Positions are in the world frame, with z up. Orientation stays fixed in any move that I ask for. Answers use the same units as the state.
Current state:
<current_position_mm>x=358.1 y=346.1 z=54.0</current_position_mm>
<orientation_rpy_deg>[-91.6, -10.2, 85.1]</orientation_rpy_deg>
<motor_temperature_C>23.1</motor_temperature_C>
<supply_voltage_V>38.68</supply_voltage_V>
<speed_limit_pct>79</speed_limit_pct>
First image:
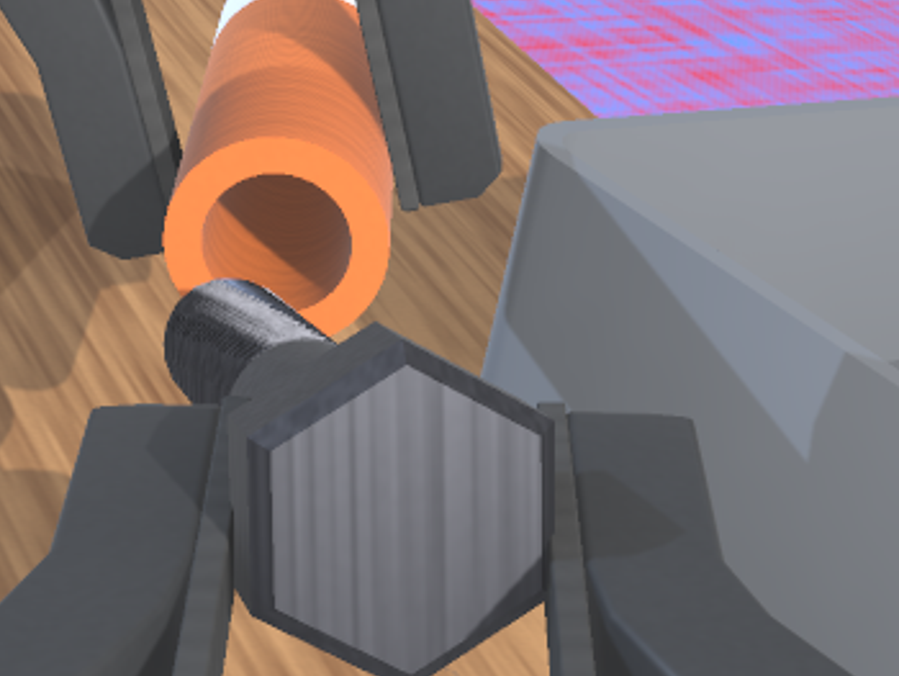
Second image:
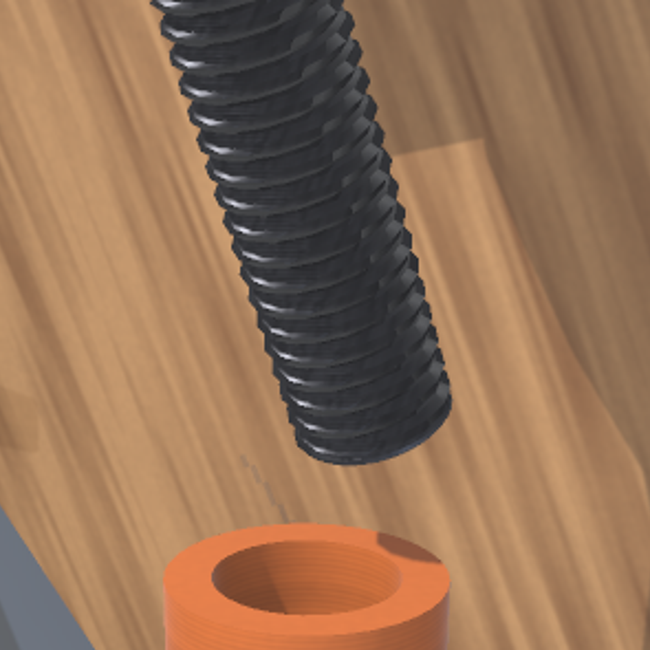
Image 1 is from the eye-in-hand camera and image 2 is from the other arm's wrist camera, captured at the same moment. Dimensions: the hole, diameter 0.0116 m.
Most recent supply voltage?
38.68 V
